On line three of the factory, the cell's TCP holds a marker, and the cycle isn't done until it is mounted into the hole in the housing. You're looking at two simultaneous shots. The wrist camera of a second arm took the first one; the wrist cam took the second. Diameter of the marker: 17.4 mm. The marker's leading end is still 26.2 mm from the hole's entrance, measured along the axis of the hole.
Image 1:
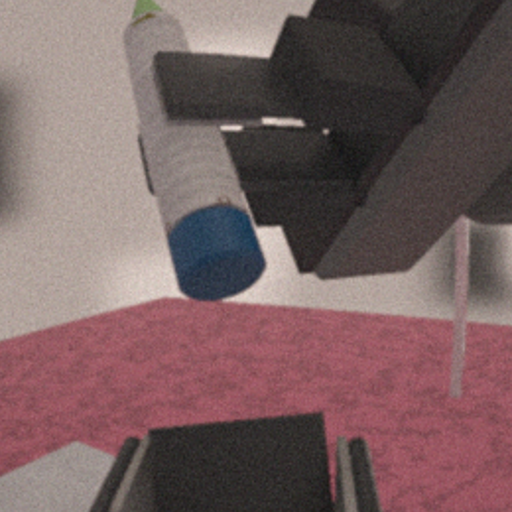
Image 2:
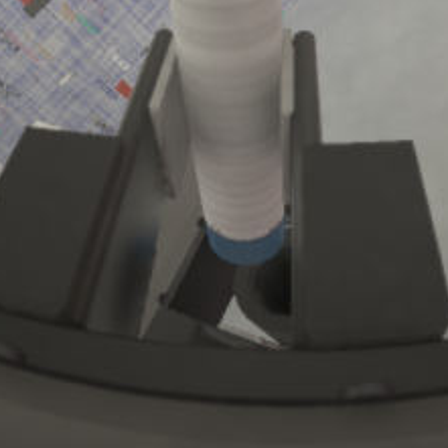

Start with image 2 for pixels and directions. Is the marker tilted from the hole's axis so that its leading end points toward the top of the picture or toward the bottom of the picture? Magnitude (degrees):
down, 6°

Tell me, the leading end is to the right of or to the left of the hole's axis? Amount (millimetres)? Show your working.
Leading end at (246,236), hole at (291,277)
Gap along the axis ≈ 26.2 mm
Pushed straight in, it lands at (280,276)
Its miss has a component of 10.7 px to the left
Scale that way ≈ 3.62 px/mm
Offset = 10.7 / 3.62 = 3.0 mm
Answer: left, 3.0 mm

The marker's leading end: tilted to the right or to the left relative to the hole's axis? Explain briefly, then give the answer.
Leading end at (246,236)
50 mm back along its center line: (231,73)
If it were straight, that would be at (145,101)
The difference has a component of 77.4 px to the right
At about 5.4 px/mm, that's 77.4 / 5.4 = 14.3 mm
Its rear end leans asin(14.3 / 50) = 17° that way, so its leading end points to the left
Answer: left

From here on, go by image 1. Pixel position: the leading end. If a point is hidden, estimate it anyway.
(224,280)

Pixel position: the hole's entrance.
(235,420)

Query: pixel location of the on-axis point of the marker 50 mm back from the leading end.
(173,109)

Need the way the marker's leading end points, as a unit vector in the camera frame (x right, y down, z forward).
[0.32, 0.88, -0.34]

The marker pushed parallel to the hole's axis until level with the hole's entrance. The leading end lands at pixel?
(236,421)

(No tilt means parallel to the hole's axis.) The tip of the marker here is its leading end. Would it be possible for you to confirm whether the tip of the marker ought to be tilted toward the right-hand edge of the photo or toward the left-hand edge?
It ought to be tilted toward the left-hand edge.

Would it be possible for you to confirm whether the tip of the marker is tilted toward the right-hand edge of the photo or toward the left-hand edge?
It is tilted toward the right-hand edge.
